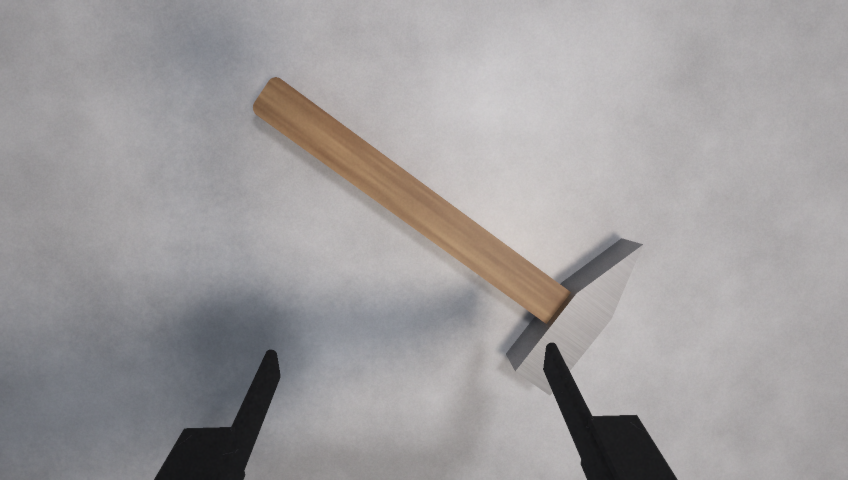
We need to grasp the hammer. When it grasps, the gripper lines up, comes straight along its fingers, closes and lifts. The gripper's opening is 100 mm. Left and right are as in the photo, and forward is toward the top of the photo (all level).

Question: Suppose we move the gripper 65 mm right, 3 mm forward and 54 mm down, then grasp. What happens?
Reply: It's held firmly, and lifts cleanly.

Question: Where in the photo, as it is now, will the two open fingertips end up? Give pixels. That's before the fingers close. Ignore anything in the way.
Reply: [441, 311] and [640, 307]

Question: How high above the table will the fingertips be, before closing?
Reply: 13 mm

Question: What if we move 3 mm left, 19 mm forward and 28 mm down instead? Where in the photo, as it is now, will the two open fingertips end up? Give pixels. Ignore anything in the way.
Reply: [289, 296] and [520, 291]

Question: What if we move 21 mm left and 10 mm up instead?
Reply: [209, 376] and [493, 369]

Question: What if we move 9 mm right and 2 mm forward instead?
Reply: [304, 358] and [569, 352]

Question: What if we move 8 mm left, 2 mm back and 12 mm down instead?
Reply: [267, 357] and [516, 350]

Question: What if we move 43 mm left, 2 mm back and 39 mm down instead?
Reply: [209, 335] and [428, 329]

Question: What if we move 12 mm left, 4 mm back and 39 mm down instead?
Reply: [277, 338] and [493, 333]

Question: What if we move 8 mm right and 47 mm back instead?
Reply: [303, 479] and [558, 471]

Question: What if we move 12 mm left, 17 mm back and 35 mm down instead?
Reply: [275, 368] and [493, 362]
